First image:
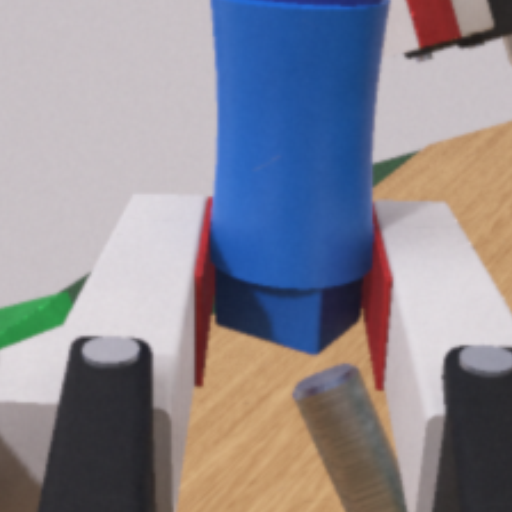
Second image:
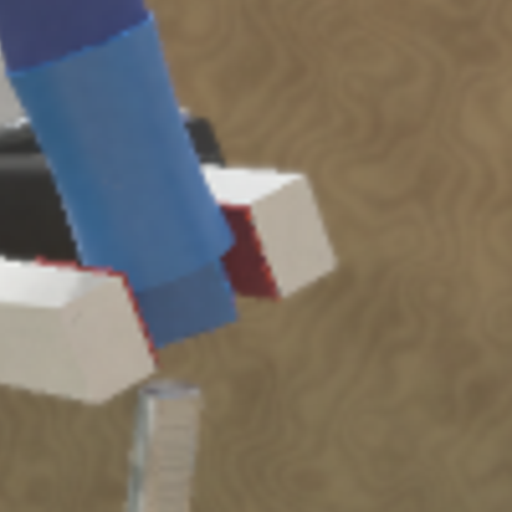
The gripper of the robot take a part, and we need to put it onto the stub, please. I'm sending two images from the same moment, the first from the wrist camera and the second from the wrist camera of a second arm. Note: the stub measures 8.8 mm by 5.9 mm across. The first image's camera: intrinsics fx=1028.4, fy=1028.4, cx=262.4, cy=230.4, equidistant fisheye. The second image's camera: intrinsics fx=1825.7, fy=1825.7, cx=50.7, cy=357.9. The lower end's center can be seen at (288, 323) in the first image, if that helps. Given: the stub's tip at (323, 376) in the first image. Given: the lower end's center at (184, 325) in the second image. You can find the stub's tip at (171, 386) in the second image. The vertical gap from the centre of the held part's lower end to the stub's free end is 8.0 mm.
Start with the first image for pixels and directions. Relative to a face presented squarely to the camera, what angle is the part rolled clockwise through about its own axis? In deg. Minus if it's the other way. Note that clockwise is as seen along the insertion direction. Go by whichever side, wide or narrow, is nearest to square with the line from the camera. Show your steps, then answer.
Across its lower end, its midline runs from (238, 308) to (340, 339)
Square to the camera, that would run from (228, 321) to (347, 325)
So it's rolled about 30° clockwise
Answer: 30

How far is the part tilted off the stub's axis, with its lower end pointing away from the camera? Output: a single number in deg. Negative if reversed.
13

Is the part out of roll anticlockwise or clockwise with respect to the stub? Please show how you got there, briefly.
Across its lower end, its midline runs from (238, 308) to (340, 339)
Matched to the stub, that would run from (228, 321) to (347, 324)
So it's rolled about 31° clockwise
Answer: clockwise

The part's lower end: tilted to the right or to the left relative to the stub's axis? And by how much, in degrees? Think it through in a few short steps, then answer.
Lower end at (288, 323)
30 mm back along its center line: (297, 75)
If it were straight, that would be at (185, 90)
The difference has a component of 105.8 px to the right
At about 8.99 px/mm, that's 105.8 / 8.99 = 11.8 mm
Its upper end leans asin(11.8 / 30) = 23° that way, so its lower end points to the left
Answer: left, 23°

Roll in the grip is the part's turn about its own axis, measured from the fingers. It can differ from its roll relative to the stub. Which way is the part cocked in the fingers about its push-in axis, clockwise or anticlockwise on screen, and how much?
clockwise, 31°

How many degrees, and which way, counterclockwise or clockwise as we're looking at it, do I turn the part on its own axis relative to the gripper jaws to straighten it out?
31 degrees counterclockwise
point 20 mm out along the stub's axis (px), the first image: (257, 227)
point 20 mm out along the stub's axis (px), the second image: (188, 234)
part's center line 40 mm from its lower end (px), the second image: (74, 34)
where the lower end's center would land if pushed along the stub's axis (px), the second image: (177, 384)
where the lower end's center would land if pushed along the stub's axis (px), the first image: (313, 381)

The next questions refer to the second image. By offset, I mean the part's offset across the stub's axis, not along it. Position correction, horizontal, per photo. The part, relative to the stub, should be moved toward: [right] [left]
Left

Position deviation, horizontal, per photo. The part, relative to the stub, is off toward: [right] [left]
Right
